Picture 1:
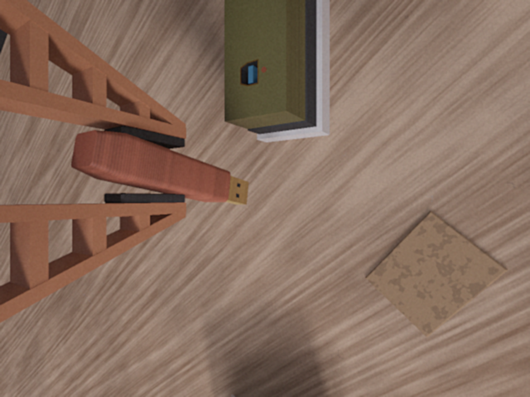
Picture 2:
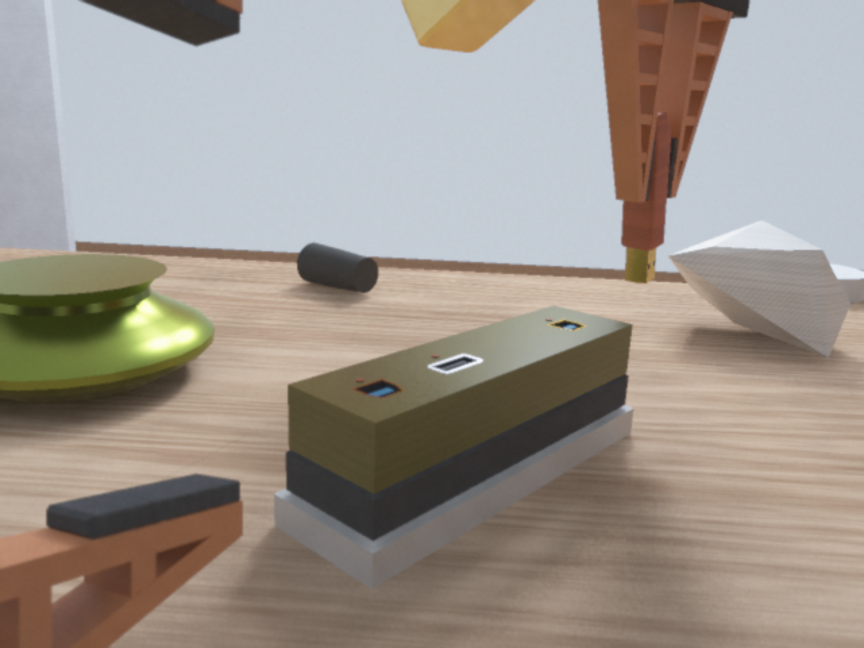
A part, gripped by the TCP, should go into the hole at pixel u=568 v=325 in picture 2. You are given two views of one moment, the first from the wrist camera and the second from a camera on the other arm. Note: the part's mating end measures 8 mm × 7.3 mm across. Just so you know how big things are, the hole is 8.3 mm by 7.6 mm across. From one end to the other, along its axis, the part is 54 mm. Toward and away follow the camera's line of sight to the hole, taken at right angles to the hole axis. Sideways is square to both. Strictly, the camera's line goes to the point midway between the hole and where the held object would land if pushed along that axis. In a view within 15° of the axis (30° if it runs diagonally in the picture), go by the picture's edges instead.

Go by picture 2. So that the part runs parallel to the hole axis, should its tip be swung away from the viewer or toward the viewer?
Toward

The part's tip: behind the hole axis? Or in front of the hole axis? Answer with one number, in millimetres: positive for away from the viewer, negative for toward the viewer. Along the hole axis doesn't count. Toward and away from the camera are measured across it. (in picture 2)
40

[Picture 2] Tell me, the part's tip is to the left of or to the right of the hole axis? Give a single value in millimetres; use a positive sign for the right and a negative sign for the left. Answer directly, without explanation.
20

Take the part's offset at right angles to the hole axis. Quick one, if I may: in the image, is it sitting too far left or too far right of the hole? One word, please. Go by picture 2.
right

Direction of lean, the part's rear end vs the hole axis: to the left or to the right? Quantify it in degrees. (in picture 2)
4 degrees left

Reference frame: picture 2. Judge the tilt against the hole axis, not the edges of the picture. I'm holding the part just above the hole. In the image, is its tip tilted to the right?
Yes
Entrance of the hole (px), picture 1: (249, 73)
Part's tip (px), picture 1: (239, 193)
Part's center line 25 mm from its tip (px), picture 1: (186, 178)
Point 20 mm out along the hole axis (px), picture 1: (212, 52)
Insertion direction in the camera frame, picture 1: [0.54, 0.00, 0.84]
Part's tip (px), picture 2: (640, 279)
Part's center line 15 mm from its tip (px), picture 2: (642, 236)
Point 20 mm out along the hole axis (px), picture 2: (574, 257)
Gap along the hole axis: 7 mm
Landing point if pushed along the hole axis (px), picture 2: (637, 300)
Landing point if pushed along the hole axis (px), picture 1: (251, 193)

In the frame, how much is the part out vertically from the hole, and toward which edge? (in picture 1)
42 mm, toward the bottom edge

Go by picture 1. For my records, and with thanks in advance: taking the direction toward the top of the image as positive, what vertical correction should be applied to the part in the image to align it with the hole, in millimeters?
+42 mm
